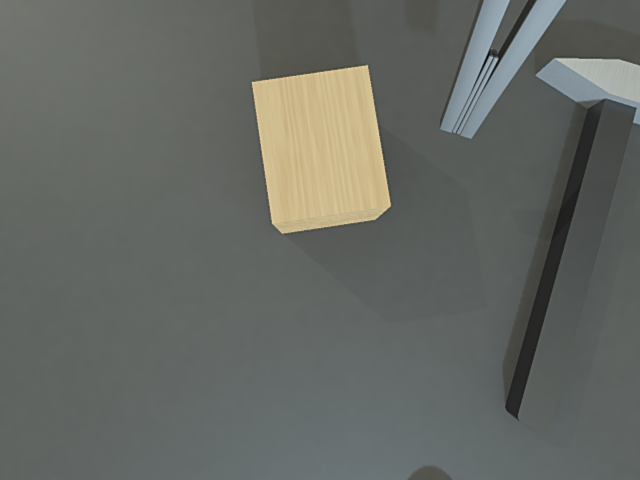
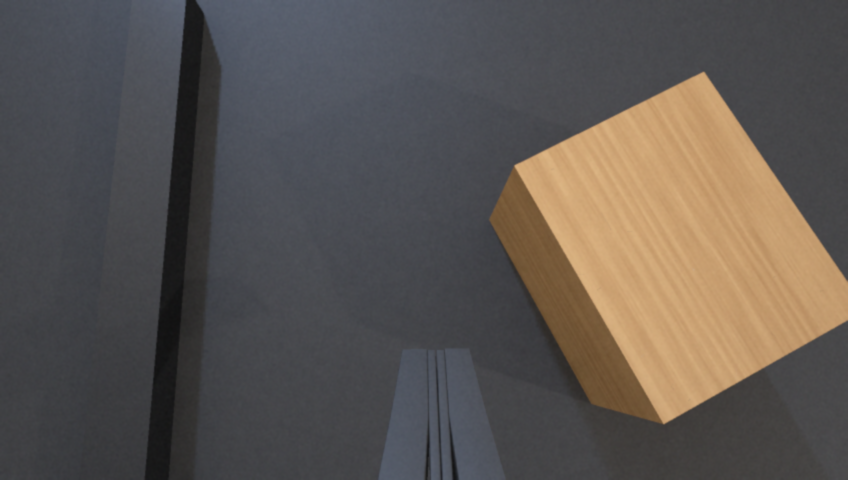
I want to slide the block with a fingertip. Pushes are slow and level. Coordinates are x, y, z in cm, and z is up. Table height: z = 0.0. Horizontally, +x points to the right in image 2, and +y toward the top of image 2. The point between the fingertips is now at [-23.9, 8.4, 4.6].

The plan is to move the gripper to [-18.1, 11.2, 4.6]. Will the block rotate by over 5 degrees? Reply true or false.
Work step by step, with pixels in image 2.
The push goes from [435, 364] to [661, 250].
In image 2, it goes mostly right.
The center of mass is at [641, 256]. Projected to the push's height, it's at [670, 242].
The push's line passes through the center of mass.
Pushing right, through the center of mass, slides it with almost no turn.
Answer: false

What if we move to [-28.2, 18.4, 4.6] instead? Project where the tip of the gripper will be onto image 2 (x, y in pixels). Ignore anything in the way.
[279, 2]

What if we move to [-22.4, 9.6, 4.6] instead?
[495, 316]

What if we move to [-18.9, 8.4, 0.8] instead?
[591, 362]

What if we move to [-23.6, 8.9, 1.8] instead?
[443, 345]

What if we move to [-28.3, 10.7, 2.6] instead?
[282, 282]
